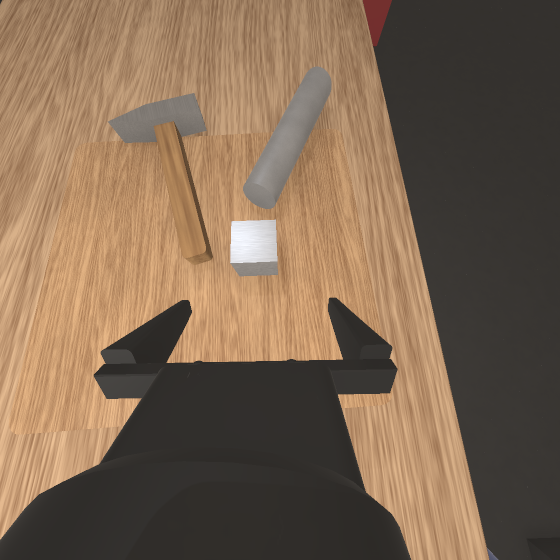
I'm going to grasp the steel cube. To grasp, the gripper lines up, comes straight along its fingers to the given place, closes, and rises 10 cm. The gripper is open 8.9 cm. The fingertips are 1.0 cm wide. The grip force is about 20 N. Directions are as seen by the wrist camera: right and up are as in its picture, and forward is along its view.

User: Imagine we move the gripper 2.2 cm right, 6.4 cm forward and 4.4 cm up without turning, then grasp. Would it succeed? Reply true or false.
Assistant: false

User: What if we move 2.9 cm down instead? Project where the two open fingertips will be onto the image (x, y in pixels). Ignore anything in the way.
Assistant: [190, 351] and [328, 349]

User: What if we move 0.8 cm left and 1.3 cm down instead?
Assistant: [178, 327] and [316, 324]

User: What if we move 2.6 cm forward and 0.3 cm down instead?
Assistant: [205, 305] and [320, 303]

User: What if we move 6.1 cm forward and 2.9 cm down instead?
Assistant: [219, 328] and [312, 326]
